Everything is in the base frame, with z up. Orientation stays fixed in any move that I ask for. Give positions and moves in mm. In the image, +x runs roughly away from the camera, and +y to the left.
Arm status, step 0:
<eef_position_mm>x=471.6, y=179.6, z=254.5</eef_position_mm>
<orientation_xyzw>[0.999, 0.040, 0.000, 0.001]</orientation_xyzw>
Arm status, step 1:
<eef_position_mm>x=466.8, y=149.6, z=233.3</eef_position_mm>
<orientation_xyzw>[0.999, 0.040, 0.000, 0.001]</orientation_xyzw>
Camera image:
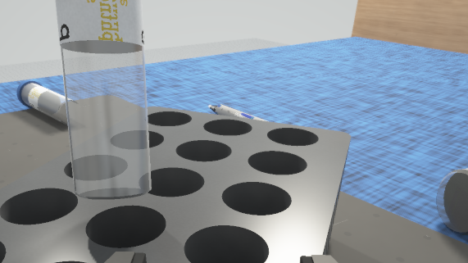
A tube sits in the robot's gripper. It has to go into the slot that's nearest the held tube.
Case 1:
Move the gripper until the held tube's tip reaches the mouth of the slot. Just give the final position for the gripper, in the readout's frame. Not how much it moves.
x=464.0, y=146.4, z=222.4
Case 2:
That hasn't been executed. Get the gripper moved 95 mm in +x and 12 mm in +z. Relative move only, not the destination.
x=95.0, y=0.0, z=12.0
